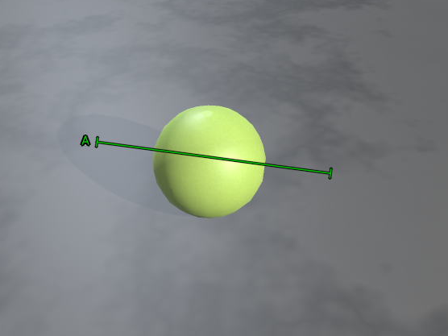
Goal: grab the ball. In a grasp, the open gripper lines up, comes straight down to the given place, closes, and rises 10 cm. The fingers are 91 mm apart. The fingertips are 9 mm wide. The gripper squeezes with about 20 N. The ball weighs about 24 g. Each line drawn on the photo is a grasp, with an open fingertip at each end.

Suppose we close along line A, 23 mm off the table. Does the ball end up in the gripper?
Yes
